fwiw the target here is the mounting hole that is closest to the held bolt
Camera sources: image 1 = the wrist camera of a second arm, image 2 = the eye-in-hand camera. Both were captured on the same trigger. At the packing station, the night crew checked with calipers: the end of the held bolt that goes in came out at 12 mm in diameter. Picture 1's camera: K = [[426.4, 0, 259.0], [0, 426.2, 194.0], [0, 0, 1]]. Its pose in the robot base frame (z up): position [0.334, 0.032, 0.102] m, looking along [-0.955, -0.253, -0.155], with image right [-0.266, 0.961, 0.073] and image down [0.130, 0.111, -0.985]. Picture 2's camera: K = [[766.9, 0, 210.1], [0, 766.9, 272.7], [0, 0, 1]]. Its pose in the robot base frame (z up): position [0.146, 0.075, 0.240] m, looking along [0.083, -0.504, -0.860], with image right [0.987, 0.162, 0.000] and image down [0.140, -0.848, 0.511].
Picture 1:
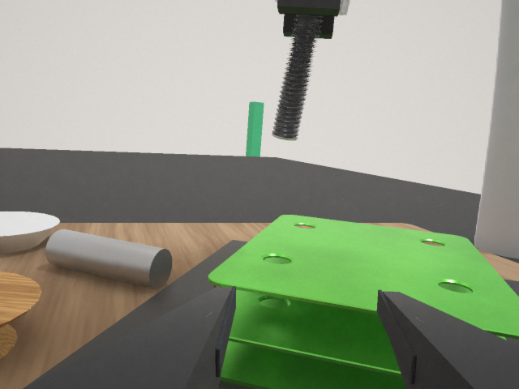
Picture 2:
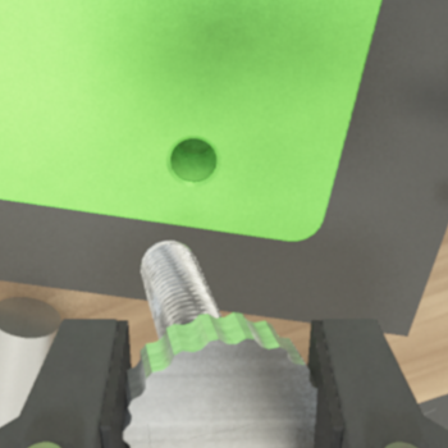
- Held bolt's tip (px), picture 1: (284, 137)
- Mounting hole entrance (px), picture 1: (277, 258)
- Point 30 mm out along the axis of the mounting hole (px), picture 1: (283, 192)
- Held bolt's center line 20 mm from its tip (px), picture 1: (293, 91)
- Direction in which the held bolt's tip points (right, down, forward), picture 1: [-0.18, 0.92, 0.34]
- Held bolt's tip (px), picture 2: (168, 265)
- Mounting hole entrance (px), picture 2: (193, 161)
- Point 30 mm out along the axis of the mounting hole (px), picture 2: (191, 210)
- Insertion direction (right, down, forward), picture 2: [0.00, -0.51, 0.86]
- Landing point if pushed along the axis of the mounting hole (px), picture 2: (177, 166)
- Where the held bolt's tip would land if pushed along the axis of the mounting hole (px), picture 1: (274, 255)
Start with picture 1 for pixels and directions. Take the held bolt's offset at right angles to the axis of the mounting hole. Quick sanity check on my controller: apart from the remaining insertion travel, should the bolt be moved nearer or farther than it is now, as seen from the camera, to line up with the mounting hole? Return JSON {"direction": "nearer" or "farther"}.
{"direction": "nearer"}
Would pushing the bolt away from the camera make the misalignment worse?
Yes
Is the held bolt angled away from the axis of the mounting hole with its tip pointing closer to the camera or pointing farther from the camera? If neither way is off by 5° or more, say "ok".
Farther
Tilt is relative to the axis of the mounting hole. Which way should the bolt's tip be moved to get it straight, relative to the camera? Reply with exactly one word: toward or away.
toward
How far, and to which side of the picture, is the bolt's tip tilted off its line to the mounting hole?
7° to the left
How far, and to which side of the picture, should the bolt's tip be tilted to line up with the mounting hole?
7° to the right
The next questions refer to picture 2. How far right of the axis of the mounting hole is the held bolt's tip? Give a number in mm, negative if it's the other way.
-4.2
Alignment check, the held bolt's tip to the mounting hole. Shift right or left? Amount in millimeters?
4.2 mm right
